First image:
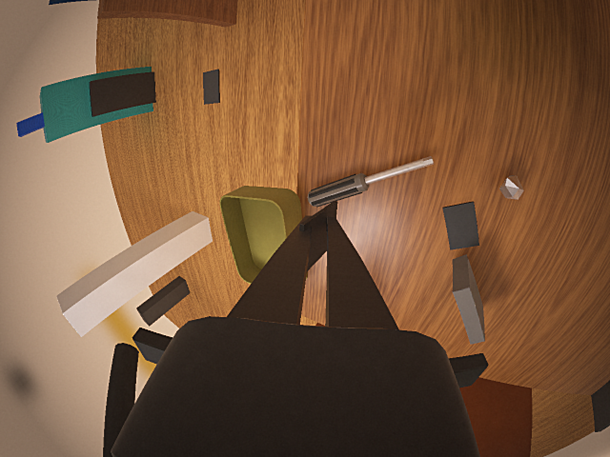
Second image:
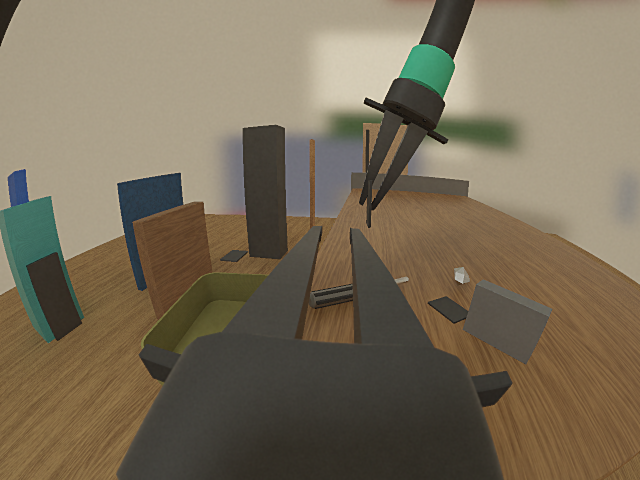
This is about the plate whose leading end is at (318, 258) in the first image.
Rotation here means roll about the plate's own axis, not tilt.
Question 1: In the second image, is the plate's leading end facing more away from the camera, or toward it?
Toward

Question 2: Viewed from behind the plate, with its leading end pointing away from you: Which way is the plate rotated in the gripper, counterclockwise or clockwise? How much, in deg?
24° clockwise

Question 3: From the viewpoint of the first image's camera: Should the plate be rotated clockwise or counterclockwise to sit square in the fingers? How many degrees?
24° counterclockwise
